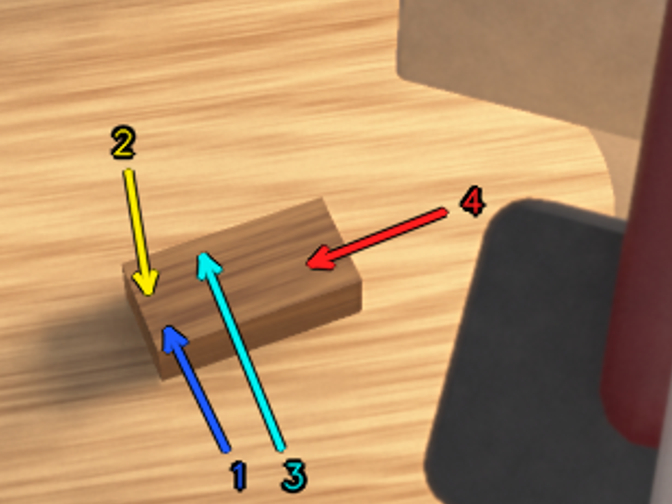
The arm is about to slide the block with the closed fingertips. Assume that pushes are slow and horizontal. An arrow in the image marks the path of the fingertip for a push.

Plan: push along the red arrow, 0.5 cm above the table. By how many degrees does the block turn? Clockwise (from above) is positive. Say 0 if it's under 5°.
0
